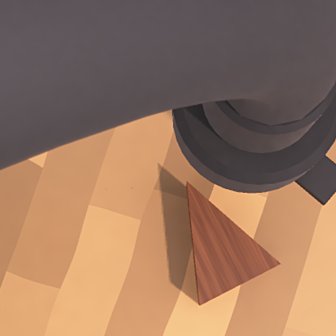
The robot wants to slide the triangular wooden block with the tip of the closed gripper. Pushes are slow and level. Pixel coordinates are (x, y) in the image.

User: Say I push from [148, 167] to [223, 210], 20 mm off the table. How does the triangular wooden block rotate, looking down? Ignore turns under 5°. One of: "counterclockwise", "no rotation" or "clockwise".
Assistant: clockwise
